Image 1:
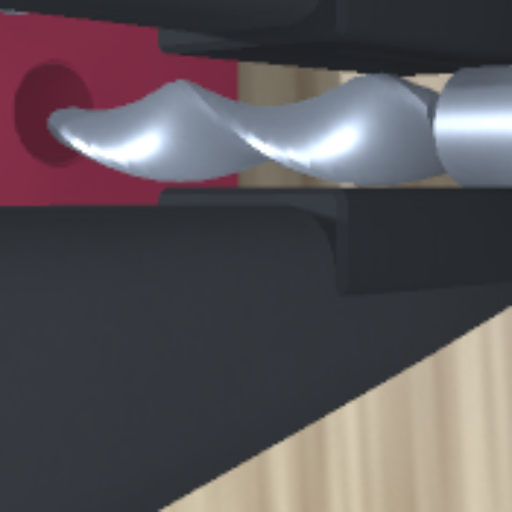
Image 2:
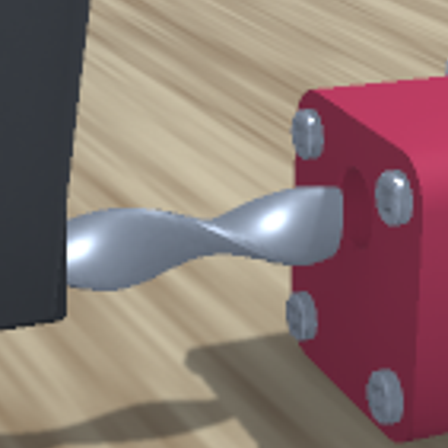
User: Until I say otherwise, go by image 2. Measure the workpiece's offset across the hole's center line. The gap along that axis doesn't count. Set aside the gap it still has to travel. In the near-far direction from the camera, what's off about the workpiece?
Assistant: It's too far from the camera.

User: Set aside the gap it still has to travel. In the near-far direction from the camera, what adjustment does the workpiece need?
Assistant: Move it nearer the camera.

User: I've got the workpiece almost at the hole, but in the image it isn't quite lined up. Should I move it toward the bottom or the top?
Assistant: top

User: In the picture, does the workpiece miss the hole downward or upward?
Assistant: It misses downward in the picture.
